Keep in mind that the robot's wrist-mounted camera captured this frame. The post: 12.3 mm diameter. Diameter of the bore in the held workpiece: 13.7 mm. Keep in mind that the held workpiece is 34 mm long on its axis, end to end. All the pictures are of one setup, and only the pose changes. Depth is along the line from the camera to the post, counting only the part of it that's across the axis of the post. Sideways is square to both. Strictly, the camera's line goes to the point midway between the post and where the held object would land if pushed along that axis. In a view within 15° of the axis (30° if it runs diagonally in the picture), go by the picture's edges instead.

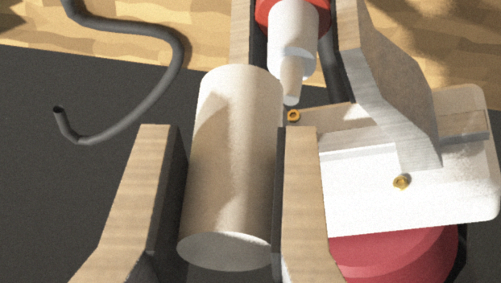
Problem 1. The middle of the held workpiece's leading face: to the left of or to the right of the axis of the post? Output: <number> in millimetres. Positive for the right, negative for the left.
-9.9
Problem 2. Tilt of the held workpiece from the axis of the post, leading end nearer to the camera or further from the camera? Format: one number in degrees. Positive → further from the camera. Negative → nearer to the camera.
-5
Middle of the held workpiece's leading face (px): (242, 90)
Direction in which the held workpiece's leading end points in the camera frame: [0.03, -0.82, 0.57]
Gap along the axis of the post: 7.2 mm

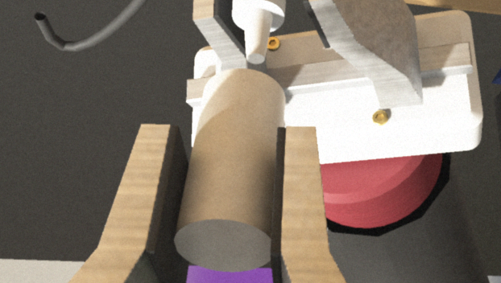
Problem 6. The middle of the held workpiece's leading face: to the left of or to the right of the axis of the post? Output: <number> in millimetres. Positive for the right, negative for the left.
-1.6
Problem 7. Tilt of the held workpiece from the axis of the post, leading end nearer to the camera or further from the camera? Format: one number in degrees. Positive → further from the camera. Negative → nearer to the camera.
13
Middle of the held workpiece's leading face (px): (244, 97)
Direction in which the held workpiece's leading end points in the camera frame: [0.04, -0.74, 0.67]
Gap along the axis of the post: 9.3 mm

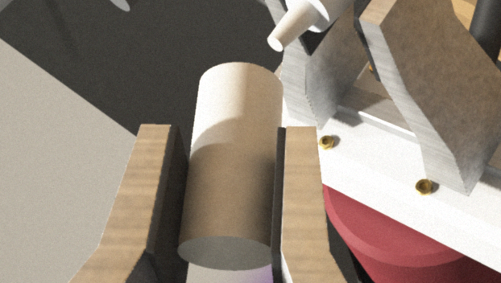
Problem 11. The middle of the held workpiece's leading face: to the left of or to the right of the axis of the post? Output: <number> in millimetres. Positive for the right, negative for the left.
1.1
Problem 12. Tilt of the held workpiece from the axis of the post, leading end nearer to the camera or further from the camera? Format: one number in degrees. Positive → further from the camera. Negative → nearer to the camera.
19
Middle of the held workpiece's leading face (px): (241, 87)
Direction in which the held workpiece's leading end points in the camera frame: [0.03, -0.85, 0.53]
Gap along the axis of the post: 11.1 mm

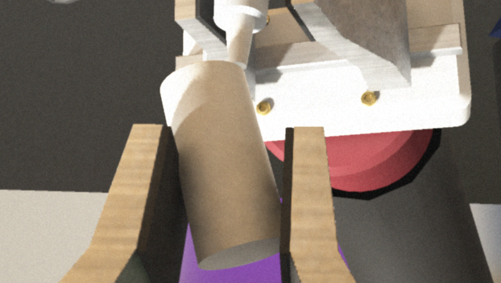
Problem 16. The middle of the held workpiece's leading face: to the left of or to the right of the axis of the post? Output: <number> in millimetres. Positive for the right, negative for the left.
-6.4
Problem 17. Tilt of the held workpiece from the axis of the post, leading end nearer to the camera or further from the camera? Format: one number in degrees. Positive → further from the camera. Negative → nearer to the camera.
4
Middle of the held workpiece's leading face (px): (203, 82)
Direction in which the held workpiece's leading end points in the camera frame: [-0.27, -0.88, 0.38]
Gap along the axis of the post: 7.0 mm

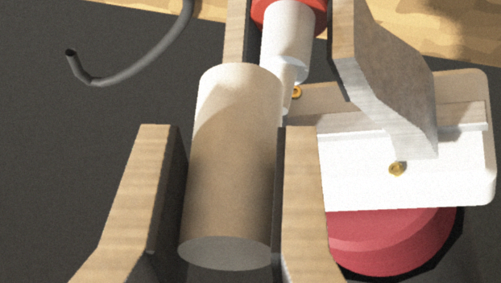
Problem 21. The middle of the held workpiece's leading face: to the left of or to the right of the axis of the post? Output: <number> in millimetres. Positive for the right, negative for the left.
-8.2
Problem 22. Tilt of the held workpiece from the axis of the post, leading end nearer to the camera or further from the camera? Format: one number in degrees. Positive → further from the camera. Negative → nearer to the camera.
0
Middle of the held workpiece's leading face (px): (241, 87)
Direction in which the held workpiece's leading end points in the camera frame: [0.03, -0.85, 0.53]
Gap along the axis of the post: 4.3 mm

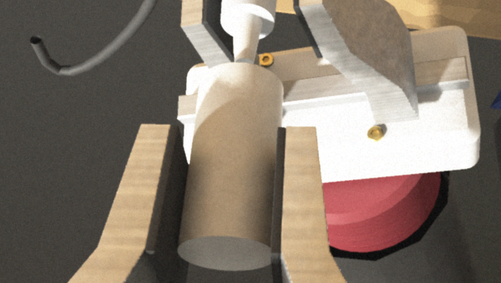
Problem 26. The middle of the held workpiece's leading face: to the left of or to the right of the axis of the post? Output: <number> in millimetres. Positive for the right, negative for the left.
0.0
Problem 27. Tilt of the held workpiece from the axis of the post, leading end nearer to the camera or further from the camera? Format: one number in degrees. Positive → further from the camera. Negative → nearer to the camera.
0
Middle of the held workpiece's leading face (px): (241, 87)
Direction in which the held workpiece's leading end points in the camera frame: [0.03, -0.85, 0.53]
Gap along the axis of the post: 5.7 mm

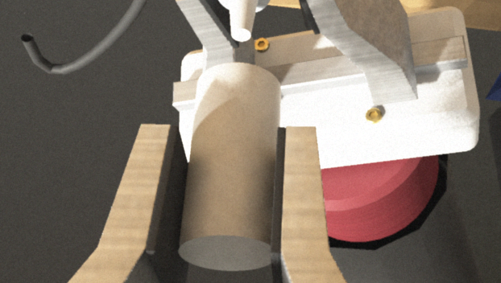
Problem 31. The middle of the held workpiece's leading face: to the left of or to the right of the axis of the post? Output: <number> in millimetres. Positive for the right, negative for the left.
0.4
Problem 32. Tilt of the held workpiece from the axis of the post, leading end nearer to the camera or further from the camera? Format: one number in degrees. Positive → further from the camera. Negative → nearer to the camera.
0
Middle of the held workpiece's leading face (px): (239, 87)
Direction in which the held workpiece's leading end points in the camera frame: [0.01, -0.84, 0.54]
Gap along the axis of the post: 8.8 mm

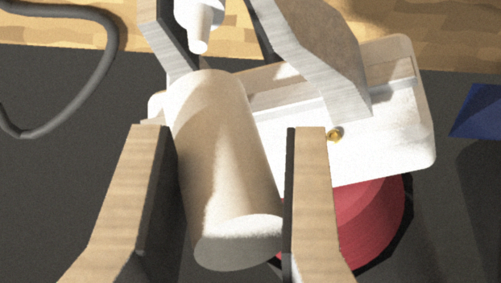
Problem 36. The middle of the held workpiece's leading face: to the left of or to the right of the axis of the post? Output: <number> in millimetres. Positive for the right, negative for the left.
1.6
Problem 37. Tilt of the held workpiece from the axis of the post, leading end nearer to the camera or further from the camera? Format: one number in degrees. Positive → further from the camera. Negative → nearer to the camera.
4
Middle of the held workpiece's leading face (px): (204, 99)
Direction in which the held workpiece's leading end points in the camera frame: [-0.28, -0.72, 0.63]
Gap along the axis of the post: 13.7 mm
